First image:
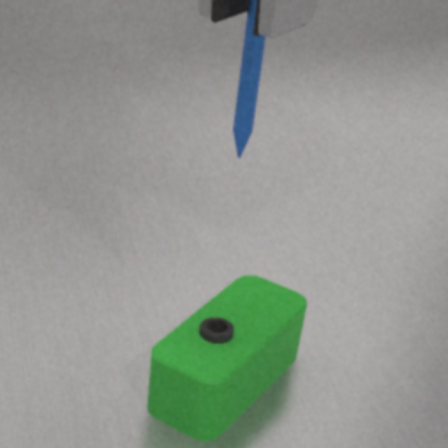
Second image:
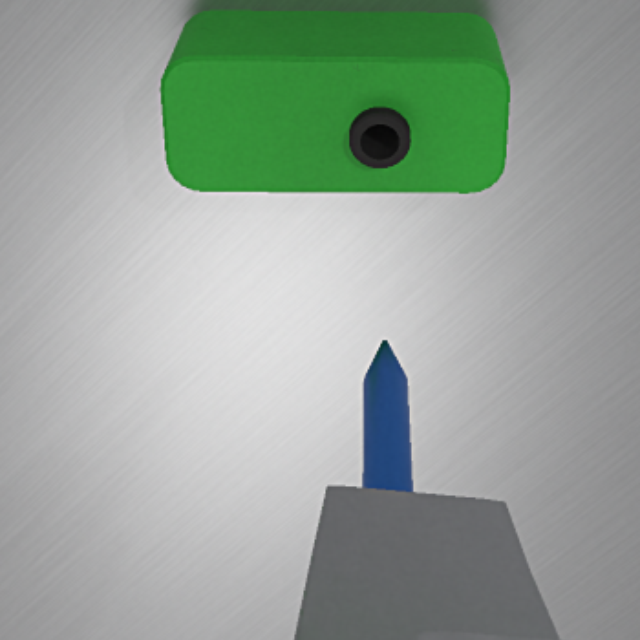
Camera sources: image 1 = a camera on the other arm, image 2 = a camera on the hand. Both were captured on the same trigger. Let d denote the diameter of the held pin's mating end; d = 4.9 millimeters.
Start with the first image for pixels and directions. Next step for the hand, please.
It's lined up and straight, so push it straight in.
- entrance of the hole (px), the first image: (217, 326)
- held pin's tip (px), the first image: (239, 157)
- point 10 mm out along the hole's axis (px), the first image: (220, 297)
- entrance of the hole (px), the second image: (380, 142)
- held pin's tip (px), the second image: (384, 342)
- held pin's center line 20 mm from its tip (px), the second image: (387, 462)
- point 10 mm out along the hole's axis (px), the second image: (380, 171)
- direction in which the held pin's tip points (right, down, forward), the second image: [-0.03, -0.43, 0.90]
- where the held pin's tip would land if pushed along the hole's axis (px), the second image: (380, 142)
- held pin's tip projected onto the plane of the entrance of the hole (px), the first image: (216, 326)
